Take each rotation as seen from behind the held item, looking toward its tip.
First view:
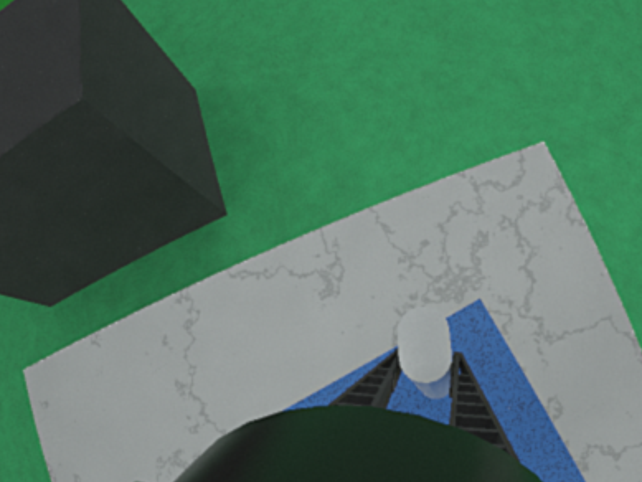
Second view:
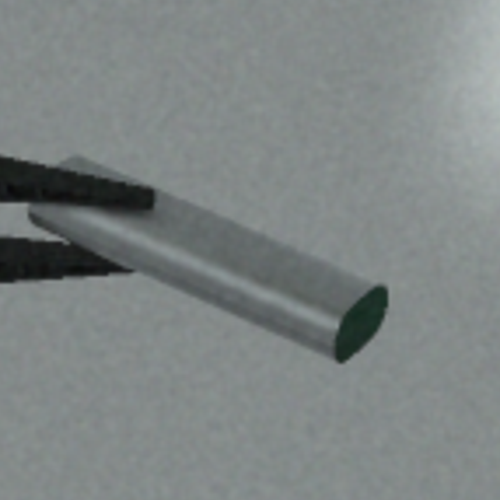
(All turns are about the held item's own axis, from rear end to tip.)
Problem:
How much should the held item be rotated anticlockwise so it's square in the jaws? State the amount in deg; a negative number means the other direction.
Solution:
-10
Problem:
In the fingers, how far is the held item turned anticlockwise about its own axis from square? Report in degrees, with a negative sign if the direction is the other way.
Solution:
10
